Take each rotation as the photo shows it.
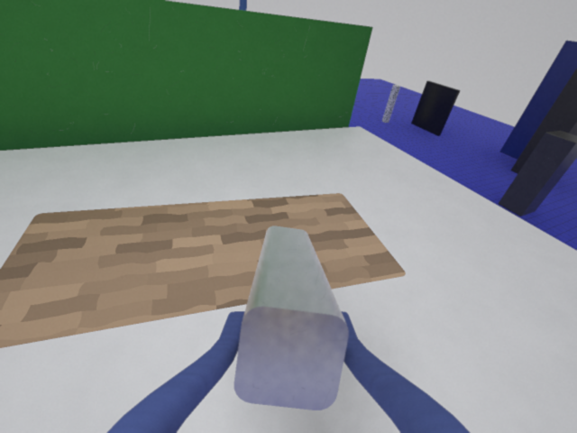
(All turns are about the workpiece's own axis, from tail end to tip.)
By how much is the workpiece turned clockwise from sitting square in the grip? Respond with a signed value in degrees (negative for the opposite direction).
8.3
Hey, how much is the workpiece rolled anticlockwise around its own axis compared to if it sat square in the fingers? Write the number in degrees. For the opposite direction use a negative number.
-8.3
